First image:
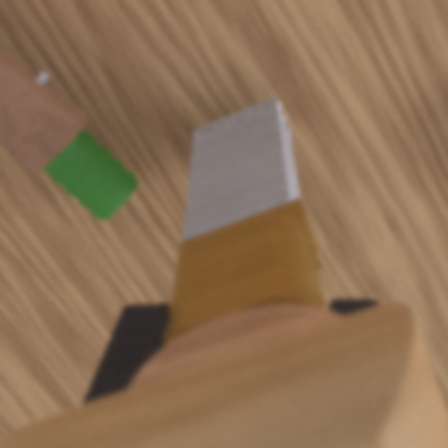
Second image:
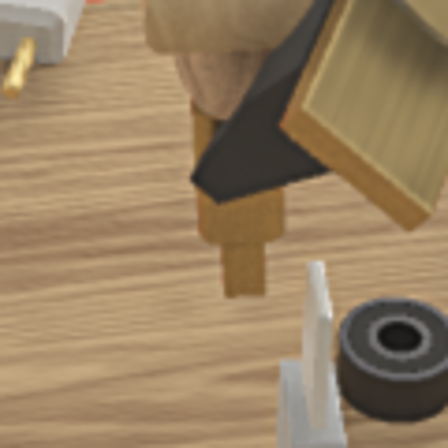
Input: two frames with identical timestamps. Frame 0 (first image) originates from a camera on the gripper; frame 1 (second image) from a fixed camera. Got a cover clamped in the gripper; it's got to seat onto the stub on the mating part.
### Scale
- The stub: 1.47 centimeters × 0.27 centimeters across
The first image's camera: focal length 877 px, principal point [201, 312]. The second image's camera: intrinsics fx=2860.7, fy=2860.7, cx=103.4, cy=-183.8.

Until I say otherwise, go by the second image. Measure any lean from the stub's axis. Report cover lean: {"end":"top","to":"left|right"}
{"end":"top","to":"left"}
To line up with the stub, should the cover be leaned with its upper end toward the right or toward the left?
Its upper end should be leaned toward the right.
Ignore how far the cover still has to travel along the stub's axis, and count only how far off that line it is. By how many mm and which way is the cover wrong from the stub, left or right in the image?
13.3 mm left
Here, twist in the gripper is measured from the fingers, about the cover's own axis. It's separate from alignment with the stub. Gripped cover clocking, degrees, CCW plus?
+20°
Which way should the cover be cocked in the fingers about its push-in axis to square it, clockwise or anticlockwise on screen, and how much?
clockwise, 20°
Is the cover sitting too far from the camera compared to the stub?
Yes
